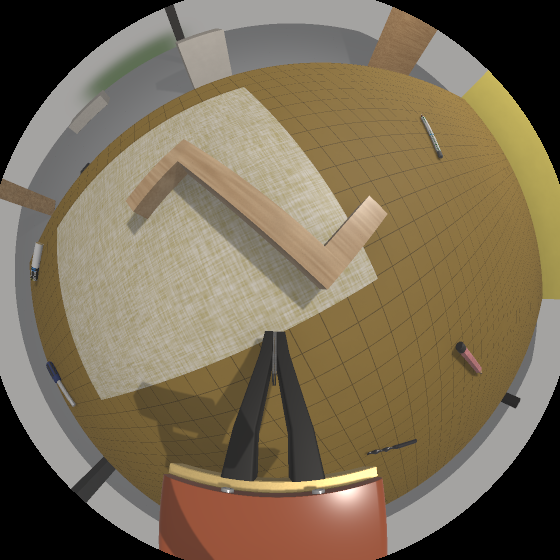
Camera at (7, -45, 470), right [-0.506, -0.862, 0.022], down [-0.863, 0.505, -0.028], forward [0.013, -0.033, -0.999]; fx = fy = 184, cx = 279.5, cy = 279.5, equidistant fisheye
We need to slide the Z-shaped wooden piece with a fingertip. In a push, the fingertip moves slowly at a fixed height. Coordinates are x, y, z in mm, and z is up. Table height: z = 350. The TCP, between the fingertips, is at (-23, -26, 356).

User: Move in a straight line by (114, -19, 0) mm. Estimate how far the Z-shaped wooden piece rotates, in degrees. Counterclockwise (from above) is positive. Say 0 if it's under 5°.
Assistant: -6
